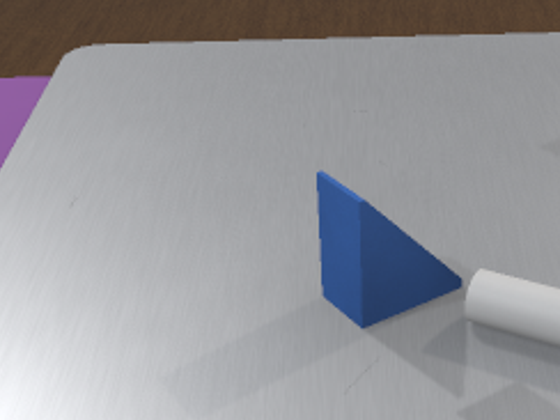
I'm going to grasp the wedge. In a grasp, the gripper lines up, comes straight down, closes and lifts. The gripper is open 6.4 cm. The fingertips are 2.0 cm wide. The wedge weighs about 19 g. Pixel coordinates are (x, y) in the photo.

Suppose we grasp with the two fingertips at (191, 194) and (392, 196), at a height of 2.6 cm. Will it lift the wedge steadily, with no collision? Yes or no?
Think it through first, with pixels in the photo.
Way in: clear.
The fingers overlap it by 0.5 cm from their tips.
They only catch its edge, so the first finger pushes it aside.
Answer: No
